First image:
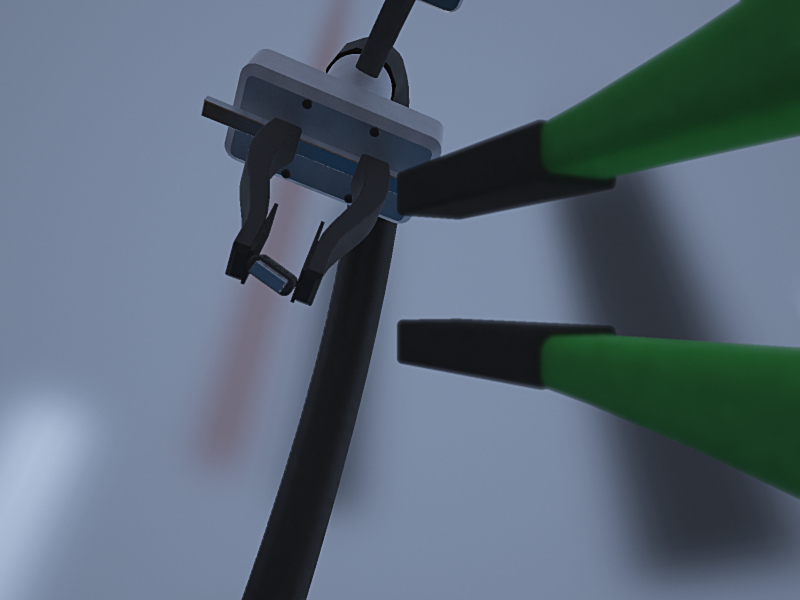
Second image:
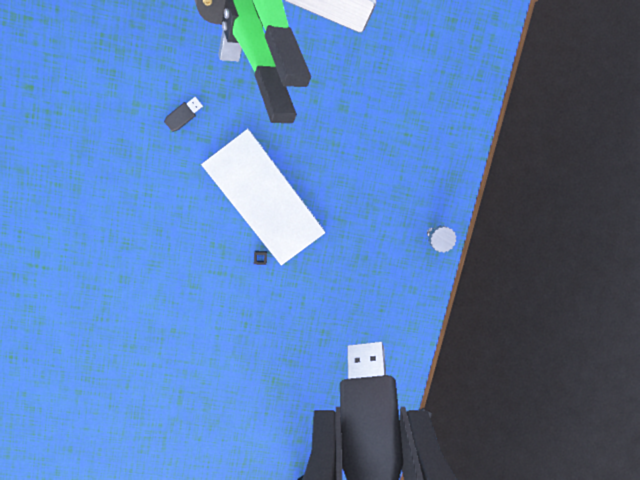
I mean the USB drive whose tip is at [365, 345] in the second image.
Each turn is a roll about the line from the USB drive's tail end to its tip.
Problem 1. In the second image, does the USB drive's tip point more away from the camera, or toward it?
away

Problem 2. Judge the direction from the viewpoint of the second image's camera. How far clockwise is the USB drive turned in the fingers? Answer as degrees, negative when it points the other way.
-15

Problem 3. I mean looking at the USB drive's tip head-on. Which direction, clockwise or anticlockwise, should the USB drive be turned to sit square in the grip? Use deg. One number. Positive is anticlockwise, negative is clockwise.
15
